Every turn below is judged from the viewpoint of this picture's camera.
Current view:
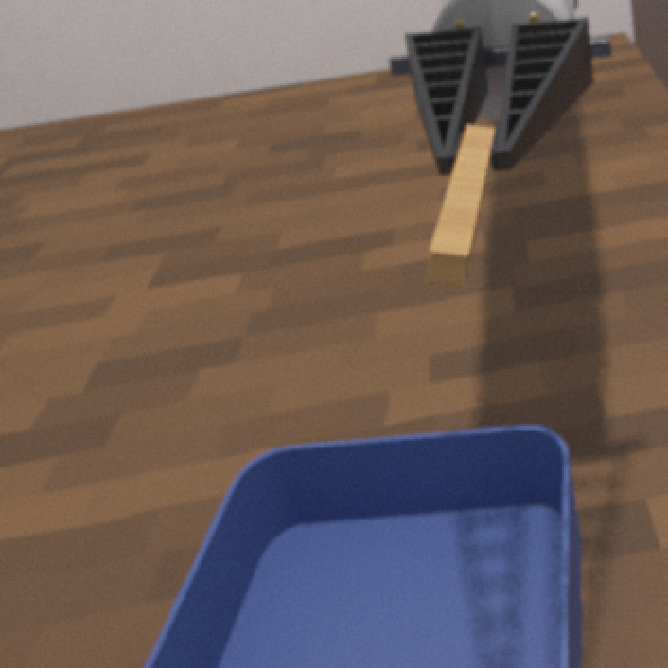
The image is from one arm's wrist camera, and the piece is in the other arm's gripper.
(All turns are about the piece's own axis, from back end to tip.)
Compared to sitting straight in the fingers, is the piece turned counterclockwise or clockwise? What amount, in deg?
Clockwise, 13 degrees
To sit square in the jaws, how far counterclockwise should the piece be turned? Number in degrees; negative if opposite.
13
